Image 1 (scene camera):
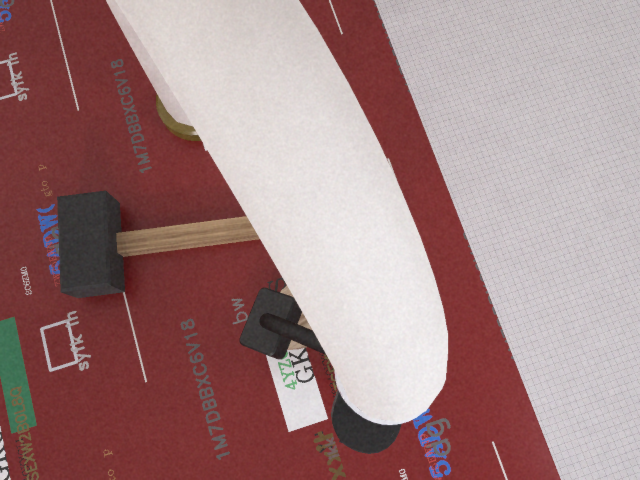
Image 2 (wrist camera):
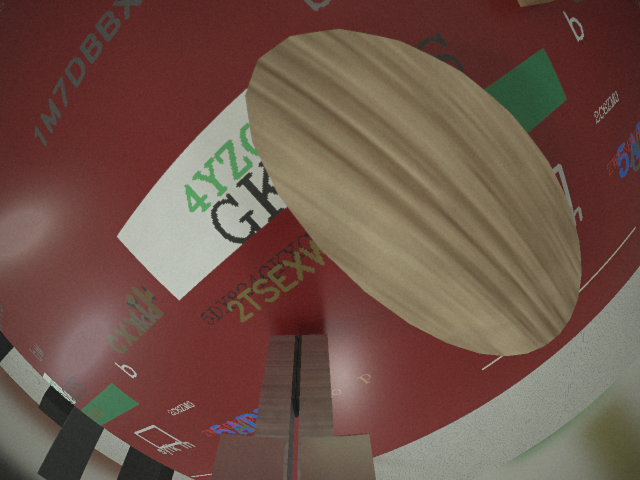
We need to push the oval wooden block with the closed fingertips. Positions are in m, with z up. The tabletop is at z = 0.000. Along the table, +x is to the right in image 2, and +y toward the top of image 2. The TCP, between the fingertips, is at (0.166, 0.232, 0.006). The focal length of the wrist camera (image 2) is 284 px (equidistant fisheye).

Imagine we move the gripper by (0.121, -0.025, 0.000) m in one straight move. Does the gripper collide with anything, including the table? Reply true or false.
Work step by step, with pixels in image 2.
Path of the gripper's tip: (299, 346) to (503, 357)
Height above the table: 0.006 m to 0.006 m
Nothing is in the way.
Answer: false

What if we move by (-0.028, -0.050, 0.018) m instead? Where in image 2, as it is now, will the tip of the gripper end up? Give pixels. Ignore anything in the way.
(252, 428)
